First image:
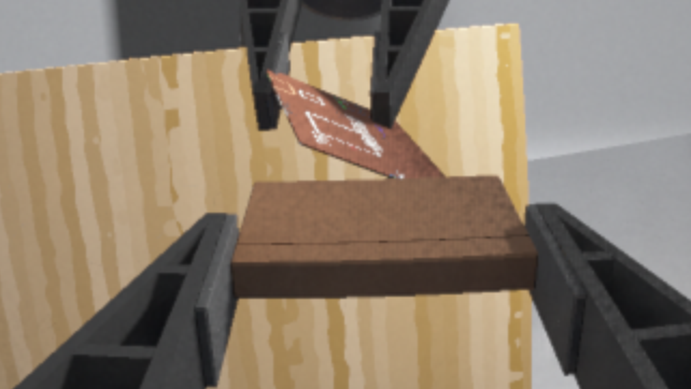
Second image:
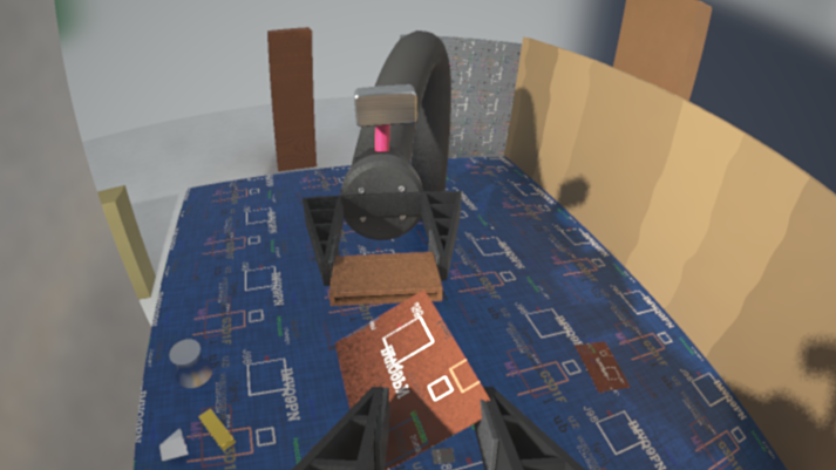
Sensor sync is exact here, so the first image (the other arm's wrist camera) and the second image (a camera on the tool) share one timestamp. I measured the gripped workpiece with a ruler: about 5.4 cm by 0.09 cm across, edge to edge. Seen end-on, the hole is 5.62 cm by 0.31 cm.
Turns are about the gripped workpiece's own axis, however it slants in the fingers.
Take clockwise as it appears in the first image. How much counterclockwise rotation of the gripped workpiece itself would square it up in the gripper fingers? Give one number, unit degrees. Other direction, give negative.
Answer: 27
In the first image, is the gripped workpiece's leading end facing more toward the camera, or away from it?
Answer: Toward
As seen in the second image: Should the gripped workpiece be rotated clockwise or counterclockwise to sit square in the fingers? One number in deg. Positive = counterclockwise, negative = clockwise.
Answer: -27
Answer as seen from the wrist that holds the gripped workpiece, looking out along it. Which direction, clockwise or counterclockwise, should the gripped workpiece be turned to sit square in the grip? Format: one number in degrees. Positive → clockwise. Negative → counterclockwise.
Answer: 27
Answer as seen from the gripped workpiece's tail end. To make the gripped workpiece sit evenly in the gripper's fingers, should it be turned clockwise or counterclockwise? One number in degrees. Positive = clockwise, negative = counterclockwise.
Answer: 27
